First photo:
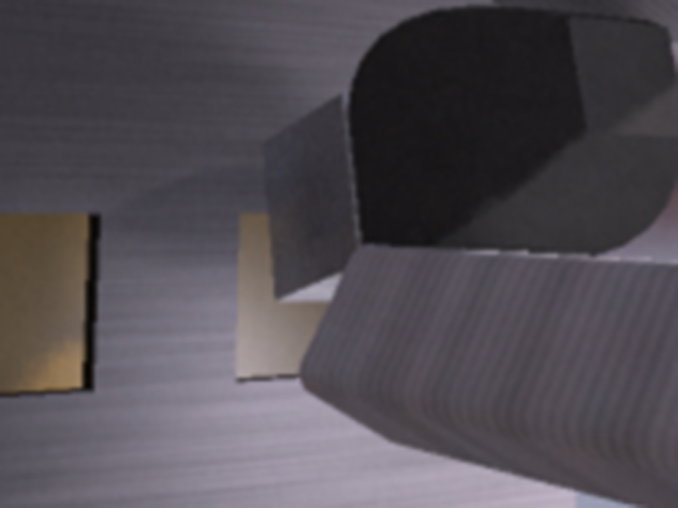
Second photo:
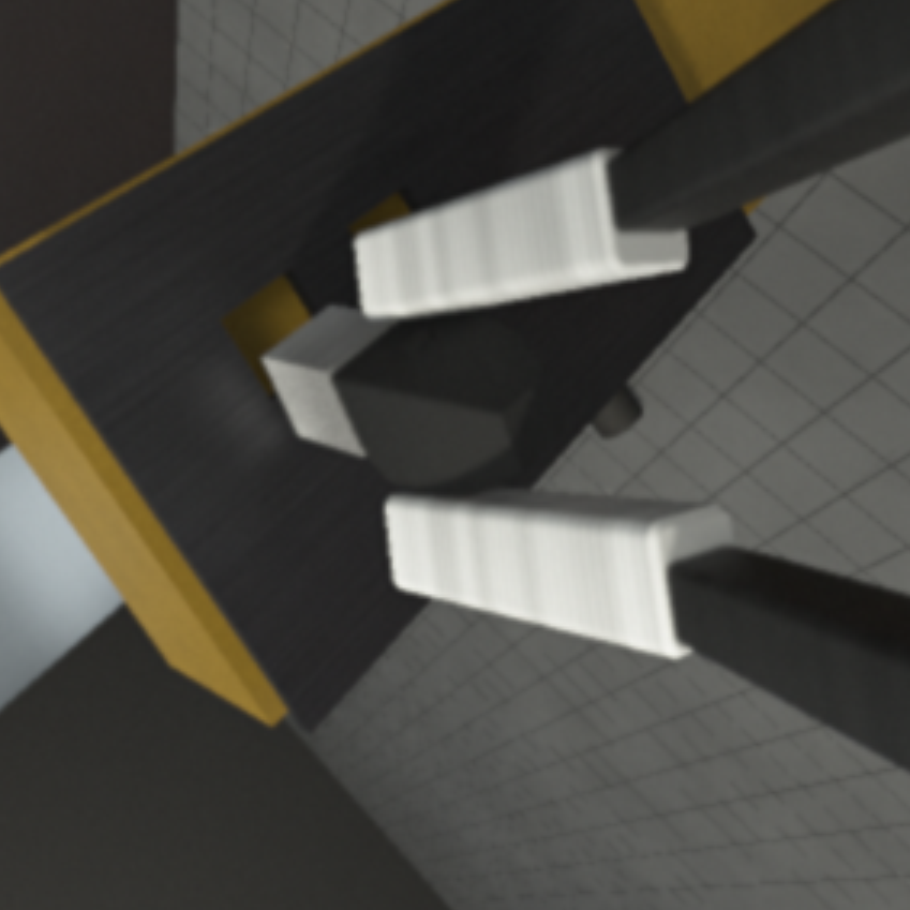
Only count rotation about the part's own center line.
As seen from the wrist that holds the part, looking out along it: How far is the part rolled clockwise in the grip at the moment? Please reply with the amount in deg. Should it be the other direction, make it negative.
-29
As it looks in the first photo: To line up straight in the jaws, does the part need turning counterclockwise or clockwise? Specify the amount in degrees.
Clockwise, 29 degrees
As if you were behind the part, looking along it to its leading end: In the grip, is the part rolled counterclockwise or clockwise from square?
Counterclockwise
